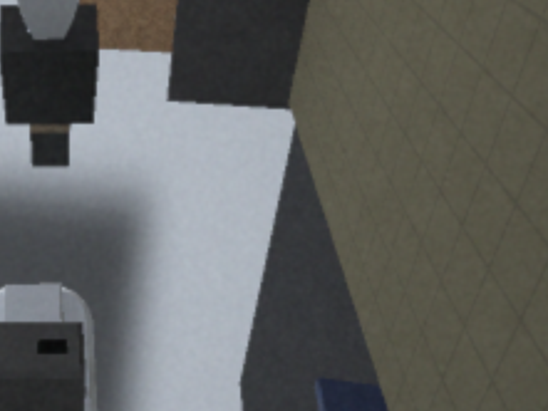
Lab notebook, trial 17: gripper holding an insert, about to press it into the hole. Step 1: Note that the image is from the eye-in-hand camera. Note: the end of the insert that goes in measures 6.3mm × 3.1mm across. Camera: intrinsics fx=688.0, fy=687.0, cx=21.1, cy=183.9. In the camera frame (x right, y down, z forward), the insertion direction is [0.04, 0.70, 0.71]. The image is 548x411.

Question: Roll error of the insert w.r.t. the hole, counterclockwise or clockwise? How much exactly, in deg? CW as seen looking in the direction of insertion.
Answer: 0 deg
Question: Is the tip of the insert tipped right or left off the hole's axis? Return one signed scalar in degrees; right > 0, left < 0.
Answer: 0
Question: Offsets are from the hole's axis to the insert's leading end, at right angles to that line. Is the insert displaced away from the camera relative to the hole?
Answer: No
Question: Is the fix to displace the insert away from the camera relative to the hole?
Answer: Yes
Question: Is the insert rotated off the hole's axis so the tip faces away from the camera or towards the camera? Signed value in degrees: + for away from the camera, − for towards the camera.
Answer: +14
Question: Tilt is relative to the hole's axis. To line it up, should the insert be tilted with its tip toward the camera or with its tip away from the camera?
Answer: Tilt it 14° with its tip toward the camera.
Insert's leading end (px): (50, 160)
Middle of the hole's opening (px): (52, 346)
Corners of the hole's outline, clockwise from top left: (37, 339), (67, 339), (67, 354), (37, 354)
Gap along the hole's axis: 64.1 mm
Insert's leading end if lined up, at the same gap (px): (50, 150)
